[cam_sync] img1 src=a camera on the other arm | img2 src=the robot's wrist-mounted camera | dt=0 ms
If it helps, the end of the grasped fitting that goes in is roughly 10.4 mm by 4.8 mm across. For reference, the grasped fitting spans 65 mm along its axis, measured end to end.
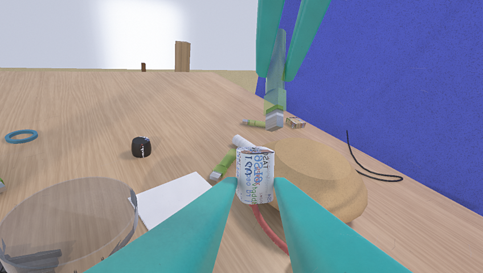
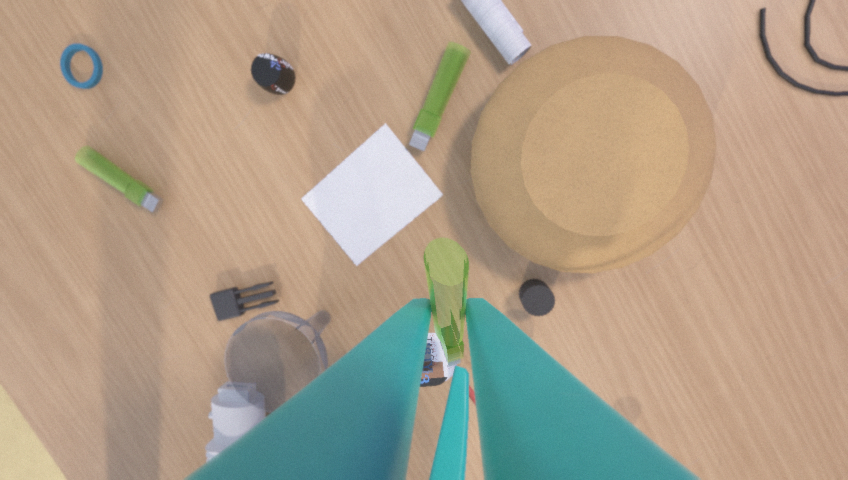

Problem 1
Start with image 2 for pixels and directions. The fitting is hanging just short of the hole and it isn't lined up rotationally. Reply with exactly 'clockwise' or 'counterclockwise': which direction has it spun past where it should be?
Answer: counterclockwise
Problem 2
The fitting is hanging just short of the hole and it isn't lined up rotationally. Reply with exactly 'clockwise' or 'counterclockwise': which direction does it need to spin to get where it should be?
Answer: clockwise
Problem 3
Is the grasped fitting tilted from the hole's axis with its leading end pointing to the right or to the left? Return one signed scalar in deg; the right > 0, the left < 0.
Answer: -7
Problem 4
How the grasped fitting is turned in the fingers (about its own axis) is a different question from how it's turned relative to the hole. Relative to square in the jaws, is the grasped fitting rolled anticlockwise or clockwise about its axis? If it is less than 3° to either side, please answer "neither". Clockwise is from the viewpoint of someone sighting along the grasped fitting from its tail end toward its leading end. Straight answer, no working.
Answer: anticlockwise
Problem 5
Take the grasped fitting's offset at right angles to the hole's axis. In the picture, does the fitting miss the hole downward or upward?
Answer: It misses upward in the picture.
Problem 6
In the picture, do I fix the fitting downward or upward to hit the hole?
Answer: Fix it downward in the picture.
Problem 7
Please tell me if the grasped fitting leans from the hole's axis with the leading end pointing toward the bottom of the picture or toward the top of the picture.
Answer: down
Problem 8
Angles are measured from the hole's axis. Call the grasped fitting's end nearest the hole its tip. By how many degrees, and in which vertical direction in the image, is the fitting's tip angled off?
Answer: 23° down
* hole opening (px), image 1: (253, 149)
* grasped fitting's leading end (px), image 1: (274, 129)
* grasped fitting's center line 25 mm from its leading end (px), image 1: (274, 90)
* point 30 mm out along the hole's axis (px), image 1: (254, 94)
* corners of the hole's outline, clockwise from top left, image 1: (245, 147), (255, 147), (262, 151), (251, 151)
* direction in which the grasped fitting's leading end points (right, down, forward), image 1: [-0.07, 0.95, -0.30]
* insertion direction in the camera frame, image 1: [0.00, 0.99, 0.13]
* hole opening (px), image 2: (424, 358)
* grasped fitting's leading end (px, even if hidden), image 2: (449, 352)
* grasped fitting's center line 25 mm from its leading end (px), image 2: (448, 325)
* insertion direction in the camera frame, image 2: [0.22, 0.22, 0.95]
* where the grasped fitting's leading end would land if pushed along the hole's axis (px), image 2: (453, 351)
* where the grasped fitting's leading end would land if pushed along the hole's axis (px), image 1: (273, 147)
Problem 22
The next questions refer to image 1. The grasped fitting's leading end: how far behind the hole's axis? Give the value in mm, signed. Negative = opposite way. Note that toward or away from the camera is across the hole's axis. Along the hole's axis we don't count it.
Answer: 6.2
